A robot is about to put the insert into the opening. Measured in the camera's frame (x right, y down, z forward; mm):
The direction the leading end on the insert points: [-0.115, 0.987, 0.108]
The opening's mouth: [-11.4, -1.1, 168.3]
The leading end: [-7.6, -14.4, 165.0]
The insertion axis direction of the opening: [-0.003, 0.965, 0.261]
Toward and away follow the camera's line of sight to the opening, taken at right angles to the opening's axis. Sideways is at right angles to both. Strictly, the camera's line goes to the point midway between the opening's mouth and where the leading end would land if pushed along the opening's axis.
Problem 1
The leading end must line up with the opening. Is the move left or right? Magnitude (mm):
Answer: Left, 3.7 mm
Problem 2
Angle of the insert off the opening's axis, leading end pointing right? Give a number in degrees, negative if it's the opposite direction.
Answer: -6.9
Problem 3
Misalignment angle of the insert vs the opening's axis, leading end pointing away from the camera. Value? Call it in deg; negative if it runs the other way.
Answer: -8.5
